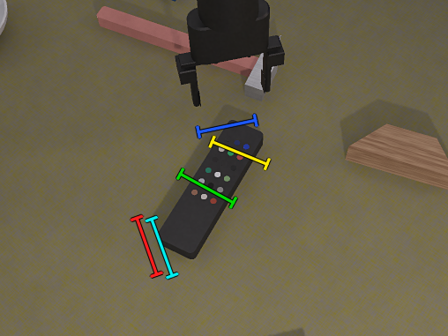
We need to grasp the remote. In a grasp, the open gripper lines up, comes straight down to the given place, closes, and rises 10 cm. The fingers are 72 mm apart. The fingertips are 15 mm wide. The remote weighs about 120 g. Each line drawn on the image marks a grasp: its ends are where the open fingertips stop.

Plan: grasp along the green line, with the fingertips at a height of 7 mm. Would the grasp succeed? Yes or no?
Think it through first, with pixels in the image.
Open fingertips: [180, 173] and [233, 202]
Way in: clear.
The fingers overlap it by 11 mm from their tips.
Width at the pads: 46 mm
Once gripped, the pads press on it head-on.
Weight: about 120 g
Center of mass: [212, 186], 4 mm horizontally from the middle of where it's gripped
The pads can hold that.
Answer: Yes
